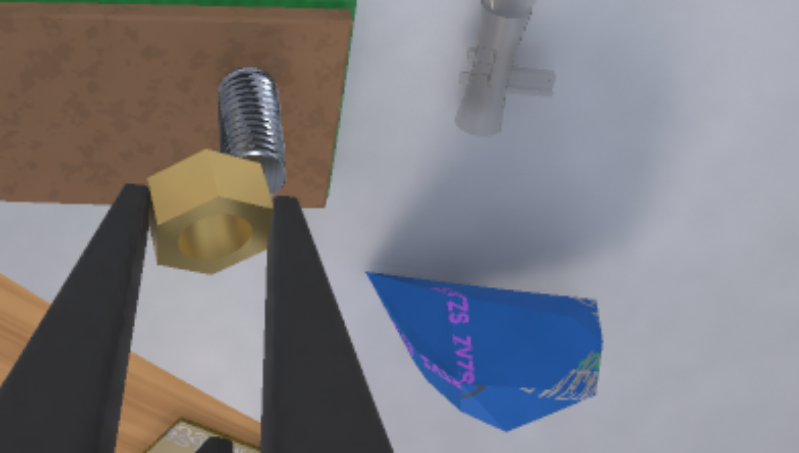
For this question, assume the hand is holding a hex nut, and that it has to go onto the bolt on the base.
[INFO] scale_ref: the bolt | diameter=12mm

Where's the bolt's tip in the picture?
(253, 178)

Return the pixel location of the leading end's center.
(202, 190)

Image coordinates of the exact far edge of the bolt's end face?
(253, 201)

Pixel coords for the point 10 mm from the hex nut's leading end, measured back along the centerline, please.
(214, 236)

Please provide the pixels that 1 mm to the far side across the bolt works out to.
4.2

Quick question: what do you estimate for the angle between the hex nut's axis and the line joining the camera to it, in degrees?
53

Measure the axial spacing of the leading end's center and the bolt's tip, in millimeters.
3.9

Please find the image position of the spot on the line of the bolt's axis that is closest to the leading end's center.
(254, 193)

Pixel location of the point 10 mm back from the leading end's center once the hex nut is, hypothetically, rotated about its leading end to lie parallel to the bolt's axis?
(203, 232)

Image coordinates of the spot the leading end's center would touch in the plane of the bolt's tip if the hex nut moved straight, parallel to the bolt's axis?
(202, 174)

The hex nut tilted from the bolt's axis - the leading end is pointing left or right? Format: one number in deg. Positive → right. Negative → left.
-11

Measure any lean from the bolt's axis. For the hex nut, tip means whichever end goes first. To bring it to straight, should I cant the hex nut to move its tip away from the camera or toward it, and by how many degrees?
Tip away from the camera, 9°

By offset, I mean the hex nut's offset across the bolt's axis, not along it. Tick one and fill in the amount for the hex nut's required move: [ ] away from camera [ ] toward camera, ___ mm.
Away from camera, 1.2 mm

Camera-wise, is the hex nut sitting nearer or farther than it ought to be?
nearer
